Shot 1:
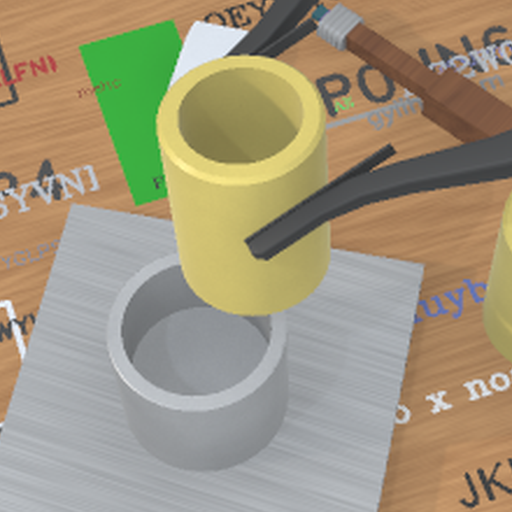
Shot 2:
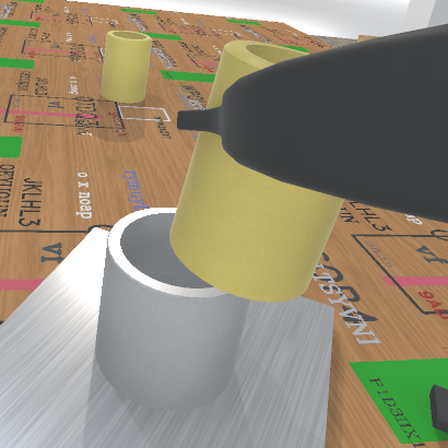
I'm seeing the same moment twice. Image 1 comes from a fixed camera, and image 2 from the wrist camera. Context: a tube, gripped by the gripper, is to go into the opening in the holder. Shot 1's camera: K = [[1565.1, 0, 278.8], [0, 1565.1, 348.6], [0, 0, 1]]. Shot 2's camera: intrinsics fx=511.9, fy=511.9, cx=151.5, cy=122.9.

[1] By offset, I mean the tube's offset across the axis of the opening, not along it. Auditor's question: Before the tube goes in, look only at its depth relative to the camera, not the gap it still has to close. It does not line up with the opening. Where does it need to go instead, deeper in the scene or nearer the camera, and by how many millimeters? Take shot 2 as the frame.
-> Deeper in the scene, 14.5 mm

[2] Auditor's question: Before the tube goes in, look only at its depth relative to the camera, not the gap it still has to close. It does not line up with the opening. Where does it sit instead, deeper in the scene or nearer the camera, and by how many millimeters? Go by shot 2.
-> Nearer the camera, 14.5 mm

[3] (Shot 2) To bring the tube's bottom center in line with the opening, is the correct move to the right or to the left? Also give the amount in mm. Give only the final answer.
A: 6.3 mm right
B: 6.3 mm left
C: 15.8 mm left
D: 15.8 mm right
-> C

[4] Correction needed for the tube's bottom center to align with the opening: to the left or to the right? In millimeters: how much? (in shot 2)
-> 15.8 mm left

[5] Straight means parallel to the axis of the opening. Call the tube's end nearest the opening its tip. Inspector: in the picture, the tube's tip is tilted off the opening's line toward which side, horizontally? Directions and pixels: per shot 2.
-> Left

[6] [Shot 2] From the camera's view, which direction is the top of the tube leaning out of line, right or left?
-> Right

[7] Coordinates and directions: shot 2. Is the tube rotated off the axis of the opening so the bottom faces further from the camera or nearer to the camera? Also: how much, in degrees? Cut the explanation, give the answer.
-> 2 degrees nearer
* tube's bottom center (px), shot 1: (255, 252)
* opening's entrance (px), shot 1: (196, 327)
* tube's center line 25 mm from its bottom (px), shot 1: (248, 191)
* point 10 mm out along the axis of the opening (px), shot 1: (194, 309)
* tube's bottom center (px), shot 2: (238, 252)
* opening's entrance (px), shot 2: (182, 246)
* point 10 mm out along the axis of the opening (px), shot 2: (187, 218)
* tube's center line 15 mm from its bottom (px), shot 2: (255, 203)
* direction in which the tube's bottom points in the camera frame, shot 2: [-0.23, 0.91, 0.33]
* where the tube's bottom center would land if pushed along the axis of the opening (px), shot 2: (230, 288)
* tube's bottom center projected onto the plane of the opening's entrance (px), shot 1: (256, 275)

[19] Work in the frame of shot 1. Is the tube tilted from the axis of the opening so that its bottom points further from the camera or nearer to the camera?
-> nearer

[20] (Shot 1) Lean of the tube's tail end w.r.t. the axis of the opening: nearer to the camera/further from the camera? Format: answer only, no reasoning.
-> further

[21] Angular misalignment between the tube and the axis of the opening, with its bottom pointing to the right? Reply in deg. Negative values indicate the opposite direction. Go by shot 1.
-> 1

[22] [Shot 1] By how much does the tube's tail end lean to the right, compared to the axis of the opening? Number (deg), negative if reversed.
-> -1
